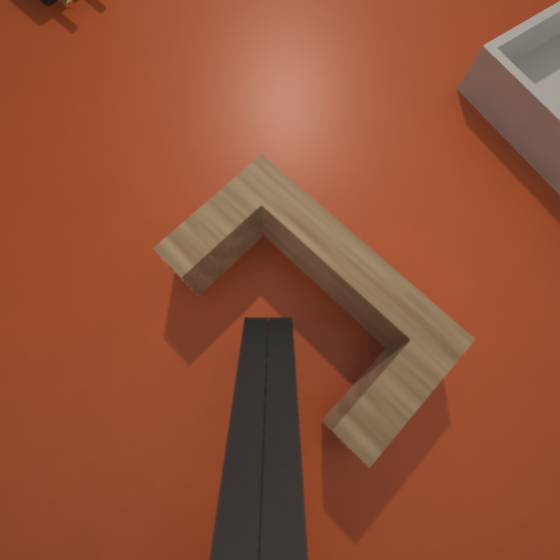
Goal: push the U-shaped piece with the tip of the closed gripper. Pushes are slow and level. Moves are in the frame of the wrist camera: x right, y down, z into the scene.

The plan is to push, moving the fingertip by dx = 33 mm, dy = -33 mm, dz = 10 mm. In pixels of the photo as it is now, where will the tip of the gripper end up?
[349, 255]

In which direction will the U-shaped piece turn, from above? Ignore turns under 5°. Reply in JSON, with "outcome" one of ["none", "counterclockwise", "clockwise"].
{"outcome": "none"}
